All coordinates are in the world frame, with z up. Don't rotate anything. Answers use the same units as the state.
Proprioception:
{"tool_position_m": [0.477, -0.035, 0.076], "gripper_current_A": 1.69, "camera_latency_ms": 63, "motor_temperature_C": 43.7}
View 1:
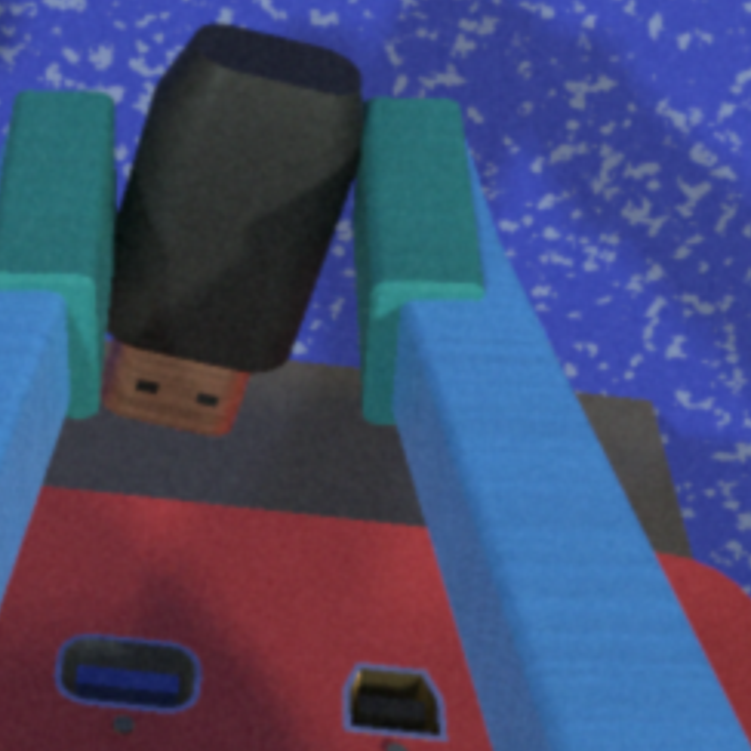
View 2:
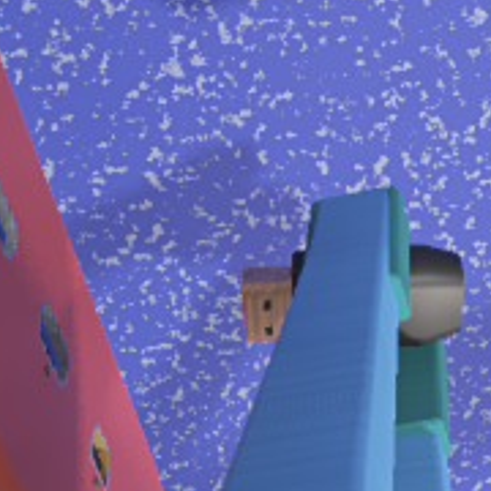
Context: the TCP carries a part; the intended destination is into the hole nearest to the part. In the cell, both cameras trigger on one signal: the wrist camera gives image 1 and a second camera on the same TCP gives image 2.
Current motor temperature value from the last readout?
43.7 C
